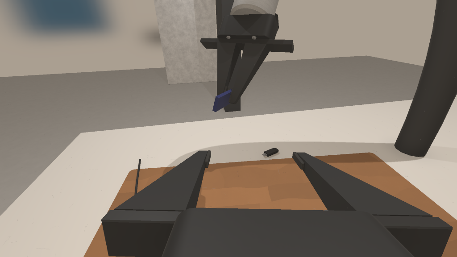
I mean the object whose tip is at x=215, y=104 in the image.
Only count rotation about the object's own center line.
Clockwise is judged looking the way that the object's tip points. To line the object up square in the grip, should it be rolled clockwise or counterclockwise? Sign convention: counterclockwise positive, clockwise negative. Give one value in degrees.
-16

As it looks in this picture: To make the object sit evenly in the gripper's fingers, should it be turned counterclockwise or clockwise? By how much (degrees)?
16° counterclockwise

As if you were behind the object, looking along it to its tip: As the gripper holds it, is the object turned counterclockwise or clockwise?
Counterclockwise

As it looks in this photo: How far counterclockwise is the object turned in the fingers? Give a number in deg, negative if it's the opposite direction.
-16
